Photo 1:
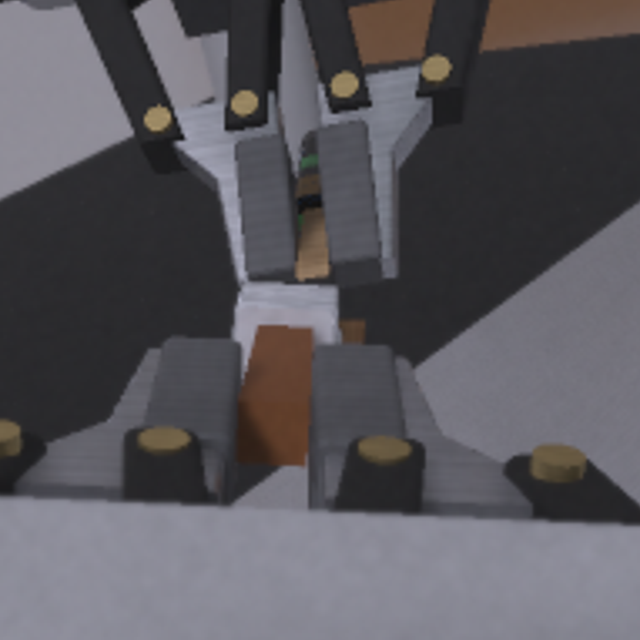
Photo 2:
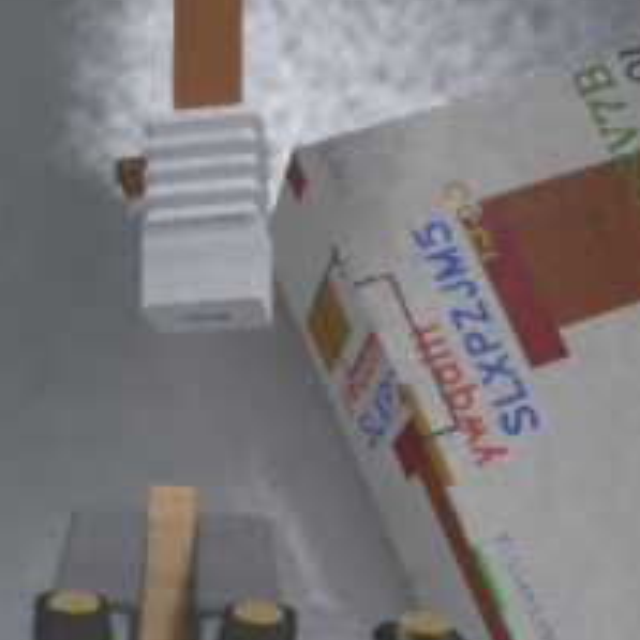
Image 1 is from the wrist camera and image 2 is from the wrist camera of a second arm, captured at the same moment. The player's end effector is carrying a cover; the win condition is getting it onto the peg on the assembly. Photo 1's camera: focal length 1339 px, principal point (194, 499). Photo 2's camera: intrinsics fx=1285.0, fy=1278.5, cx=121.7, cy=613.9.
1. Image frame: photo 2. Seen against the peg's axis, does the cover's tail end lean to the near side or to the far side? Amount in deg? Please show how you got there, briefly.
Leading end at (207, 317)
30 mm back along its center line: (208, 70)
If it were straight, that would be at (219, 96)
The difference has a component of 29.3 px to the near side
At about 5.38 px/mm, that's 29.3 / 5.38 = 5.4 mm
Its tail end leans asin(5.4 / 30) = 10° that way, so its leading end points to the far side
Answer: 10° to the near side
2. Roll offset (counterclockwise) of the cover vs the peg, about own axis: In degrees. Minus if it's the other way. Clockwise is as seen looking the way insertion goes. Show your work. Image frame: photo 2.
Across its leading end, its midline runs from (149, 321) to (267, 314)
Matched to the peg, that would run from (147, 317) to (267, 317)
So it's rolled about 12° clockwise
Answer: -12
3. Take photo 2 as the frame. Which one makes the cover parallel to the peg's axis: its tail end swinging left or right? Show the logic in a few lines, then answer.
Leading end at (207, 317)
30 mm back along its center line: (208, 70)
If it were straight, that would be at (219, 96)
The difference has a component of 13.2 px left
At about 8.3 px/mm, that's 13.2 / 8.3 = 1.6 mm
Its tail end leans asin(1.6 / 30) = 3° that way, so its leading end points right
Answer: Right
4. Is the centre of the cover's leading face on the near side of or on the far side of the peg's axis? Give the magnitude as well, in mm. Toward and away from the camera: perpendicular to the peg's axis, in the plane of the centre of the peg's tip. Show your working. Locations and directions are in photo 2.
Photo 2: leading end at (207, 317), peg at (173, 489)
Photo 1: leading end at (288, 320), peg at (312, 272)
Let g be the gap along the axis, d the offset away from photo 2's camera, and s the offset to the right in photo 2
s ≈ 2.8 mm
In photo 2 it looks 20.2 mm out along the axis: 0.94 g - 0.34 d = 20.2
In photo 1 it looks 7.2 mm out along the axis: 0.32 g + 0.92 d + 0.23 s = 7.2
Solving: g = 21.4 mm, d = -0.3 mm
Answer: 0.3 mm to the near side
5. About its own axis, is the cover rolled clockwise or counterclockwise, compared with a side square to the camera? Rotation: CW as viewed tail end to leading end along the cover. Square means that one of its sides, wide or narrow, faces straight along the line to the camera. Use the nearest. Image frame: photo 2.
Clockwise
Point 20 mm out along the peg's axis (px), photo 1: (307, 316)
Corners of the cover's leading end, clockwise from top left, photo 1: (242, 281), (338, 286), (333, 358), (239, 353)
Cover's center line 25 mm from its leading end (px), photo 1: (283, 354)
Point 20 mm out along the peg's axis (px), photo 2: (183, 328)
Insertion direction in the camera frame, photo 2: [-0.07, 0.97, -0.25]
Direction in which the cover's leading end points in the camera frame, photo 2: [-0.01, 1.00, -0.07]
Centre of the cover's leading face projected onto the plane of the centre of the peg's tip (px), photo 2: (197, 489)
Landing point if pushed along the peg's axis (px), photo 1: (295, 272)
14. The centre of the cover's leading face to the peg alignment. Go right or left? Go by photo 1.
Right
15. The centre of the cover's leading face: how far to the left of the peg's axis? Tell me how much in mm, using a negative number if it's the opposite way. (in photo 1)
2.8
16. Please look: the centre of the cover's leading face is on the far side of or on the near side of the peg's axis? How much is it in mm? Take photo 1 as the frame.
0.4 mm to the far side
